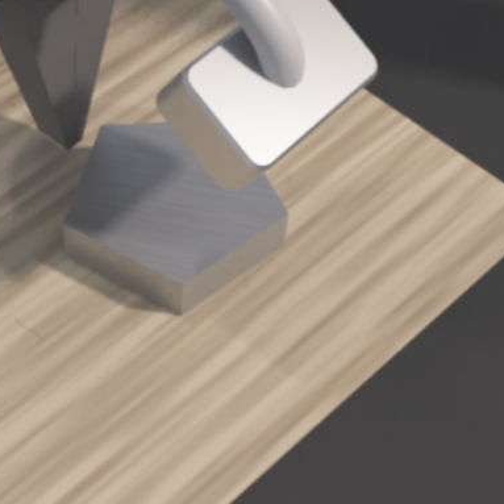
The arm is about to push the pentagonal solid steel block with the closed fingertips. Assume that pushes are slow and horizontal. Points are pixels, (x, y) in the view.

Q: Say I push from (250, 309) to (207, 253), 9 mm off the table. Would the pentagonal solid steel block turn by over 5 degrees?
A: No

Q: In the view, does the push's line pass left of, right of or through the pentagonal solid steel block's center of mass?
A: Through it

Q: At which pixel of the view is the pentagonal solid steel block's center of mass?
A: (172, 207)

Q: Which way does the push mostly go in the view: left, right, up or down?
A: up
